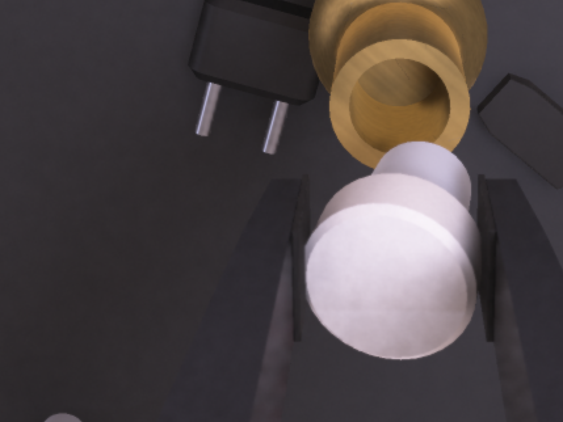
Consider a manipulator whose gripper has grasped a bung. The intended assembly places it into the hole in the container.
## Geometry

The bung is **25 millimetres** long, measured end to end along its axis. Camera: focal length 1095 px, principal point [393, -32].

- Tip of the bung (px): [422, 185]
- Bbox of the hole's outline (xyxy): [349, 58, 450, 154]
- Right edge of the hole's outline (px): [450, 104]
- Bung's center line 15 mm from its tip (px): [401, 242]
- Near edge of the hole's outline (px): [397, 58]
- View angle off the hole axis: 18.9 degrees
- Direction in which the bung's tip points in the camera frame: [0.20, -0.31, 0.93]
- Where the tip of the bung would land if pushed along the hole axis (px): [418, 132]
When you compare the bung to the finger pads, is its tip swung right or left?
Right
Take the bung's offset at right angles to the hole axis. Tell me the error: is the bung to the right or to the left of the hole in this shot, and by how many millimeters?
To the right, 2.8 millimeters
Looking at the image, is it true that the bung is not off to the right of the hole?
No
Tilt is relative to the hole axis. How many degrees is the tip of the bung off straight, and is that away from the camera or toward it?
6.0°, toward the camera
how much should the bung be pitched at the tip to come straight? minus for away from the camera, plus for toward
-6.0°
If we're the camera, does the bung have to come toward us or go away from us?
toward us
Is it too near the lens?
No
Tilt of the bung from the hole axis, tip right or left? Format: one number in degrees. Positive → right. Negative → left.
+12.1
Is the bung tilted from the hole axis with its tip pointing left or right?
Right
